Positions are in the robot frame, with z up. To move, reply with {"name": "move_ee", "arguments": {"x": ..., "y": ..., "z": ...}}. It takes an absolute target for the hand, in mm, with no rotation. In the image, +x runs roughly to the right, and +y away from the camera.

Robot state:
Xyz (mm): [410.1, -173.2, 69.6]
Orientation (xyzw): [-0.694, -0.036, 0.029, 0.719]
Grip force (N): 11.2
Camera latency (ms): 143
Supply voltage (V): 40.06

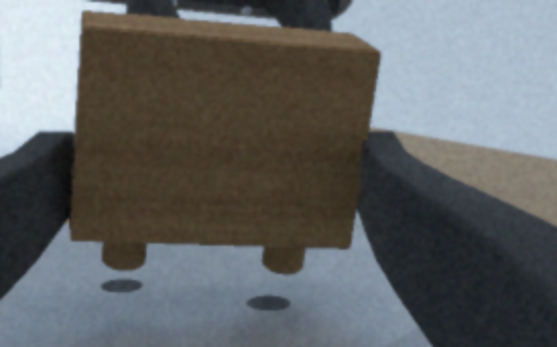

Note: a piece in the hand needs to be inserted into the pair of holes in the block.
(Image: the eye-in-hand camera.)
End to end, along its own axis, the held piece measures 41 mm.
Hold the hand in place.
{"name": "move_ee", "arguments": {"x": 410.1, "y": -173.2, "z": 69.6}}
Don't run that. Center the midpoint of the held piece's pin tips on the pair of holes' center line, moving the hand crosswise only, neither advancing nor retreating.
{"name": "move_ee", "arguments": {"x": 407.9, "y": -171.6, "z": 69.6}}
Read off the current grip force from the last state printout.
11.2 N
